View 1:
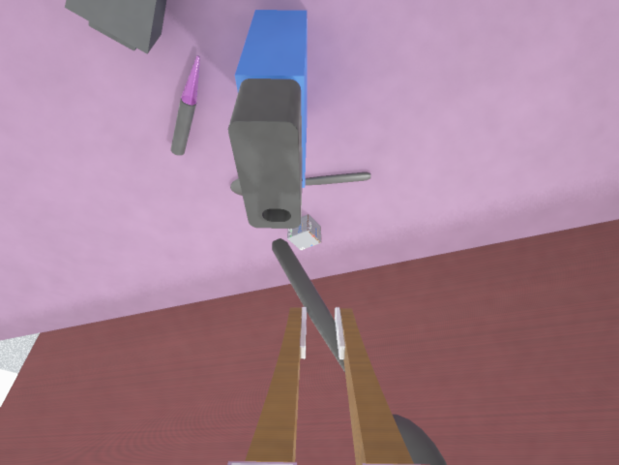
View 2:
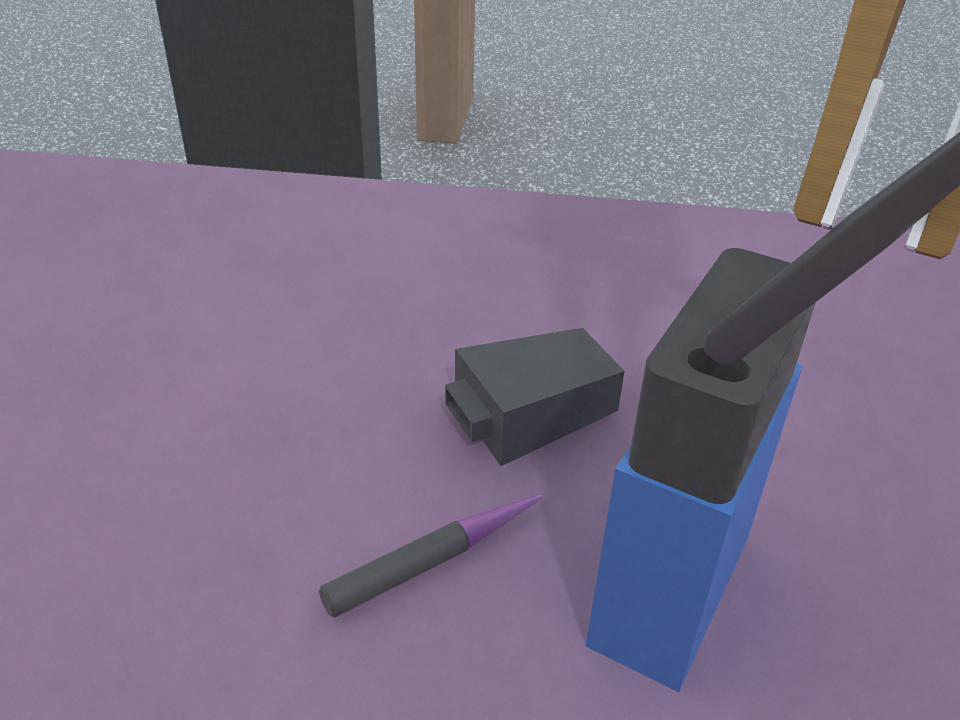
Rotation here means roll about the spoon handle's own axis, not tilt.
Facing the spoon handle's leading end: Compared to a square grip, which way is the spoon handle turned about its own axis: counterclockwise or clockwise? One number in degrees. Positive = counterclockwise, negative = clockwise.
0.8
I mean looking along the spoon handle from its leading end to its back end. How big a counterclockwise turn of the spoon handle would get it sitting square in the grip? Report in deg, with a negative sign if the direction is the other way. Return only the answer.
-0.8
